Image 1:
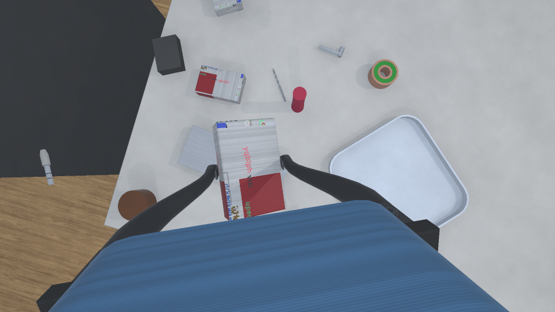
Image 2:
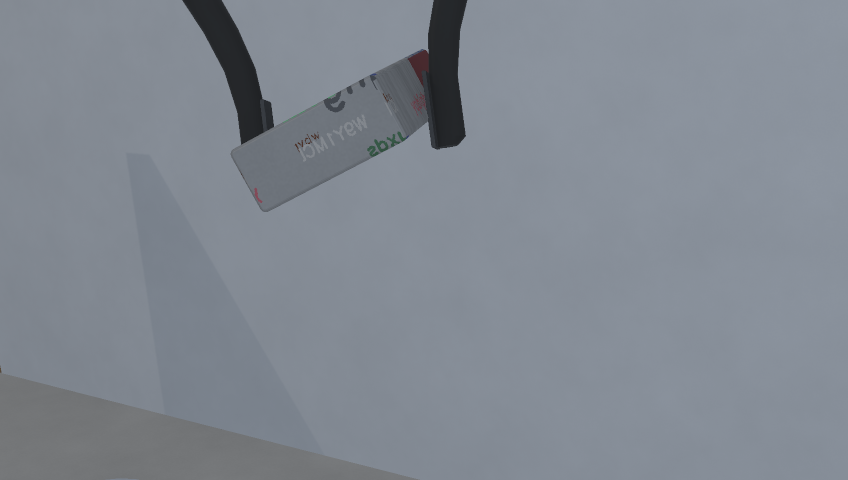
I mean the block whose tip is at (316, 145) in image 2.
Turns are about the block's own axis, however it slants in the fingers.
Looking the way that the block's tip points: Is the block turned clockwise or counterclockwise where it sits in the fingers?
clockwise
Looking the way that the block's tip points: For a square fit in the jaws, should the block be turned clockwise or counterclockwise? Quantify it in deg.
18° counterclockwise
